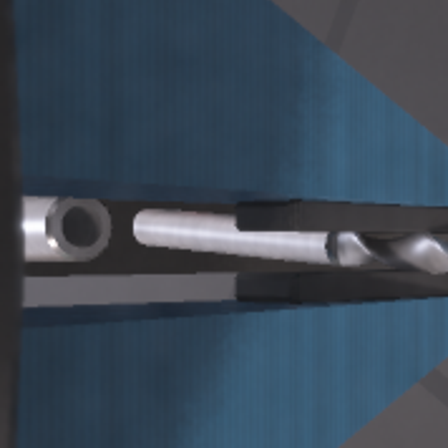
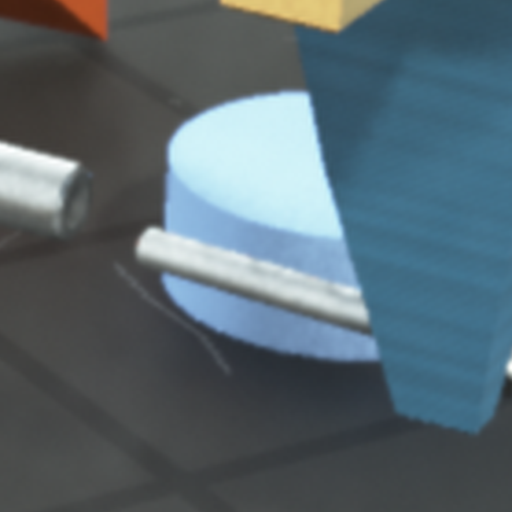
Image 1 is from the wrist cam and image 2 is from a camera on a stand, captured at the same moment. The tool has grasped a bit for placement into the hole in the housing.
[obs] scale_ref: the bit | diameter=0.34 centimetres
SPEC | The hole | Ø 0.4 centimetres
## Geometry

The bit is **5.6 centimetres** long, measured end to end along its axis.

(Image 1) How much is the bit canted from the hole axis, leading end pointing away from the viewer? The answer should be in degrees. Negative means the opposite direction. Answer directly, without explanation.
0

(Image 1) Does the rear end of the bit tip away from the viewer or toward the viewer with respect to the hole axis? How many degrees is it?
0°

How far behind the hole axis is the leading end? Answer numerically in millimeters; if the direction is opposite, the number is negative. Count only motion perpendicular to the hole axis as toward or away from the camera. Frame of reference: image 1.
2

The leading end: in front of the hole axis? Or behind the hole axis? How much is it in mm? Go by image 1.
behind, 2 mm

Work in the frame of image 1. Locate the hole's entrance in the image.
(82, 226)

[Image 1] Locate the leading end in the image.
(147, 226)

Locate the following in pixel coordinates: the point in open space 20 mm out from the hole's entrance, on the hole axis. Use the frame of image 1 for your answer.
(221, 223)

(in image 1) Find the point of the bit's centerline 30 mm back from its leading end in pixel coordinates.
(386, 249)

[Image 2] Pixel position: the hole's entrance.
(76, 204)

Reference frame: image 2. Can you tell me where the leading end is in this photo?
(144, 246)

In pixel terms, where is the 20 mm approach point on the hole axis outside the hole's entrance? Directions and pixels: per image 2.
(289, 260)

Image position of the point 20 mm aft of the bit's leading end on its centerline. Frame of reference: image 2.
(352, 309)

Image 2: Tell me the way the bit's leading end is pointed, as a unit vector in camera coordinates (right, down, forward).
[-0.87, -0.21, 0.44]

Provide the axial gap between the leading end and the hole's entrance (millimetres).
7 mm

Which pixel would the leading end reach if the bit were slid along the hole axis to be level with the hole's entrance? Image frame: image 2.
(75, 228)

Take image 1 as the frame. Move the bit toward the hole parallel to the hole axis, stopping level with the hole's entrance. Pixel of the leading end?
(104, 227)

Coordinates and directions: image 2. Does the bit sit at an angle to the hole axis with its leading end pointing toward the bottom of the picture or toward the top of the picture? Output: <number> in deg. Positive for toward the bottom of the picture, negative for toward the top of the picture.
-2

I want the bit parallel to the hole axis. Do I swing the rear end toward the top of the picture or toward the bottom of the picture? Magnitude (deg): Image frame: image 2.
up, 2°
